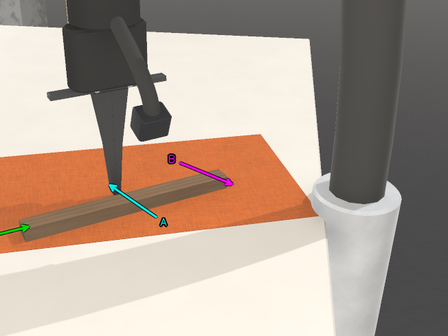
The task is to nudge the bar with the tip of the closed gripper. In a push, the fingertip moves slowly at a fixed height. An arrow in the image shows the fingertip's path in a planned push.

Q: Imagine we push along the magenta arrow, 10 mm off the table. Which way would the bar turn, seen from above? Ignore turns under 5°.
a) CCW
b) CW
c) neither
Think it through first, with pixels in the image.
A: The push goes from [180, 162] to [231, 183].
In the image, it goes mostly right.
The center of mass is at [129, 202].
The push's line passes above the center of mass.
Pushing right, above the center of mass, turns it clockwise.
Answer: b
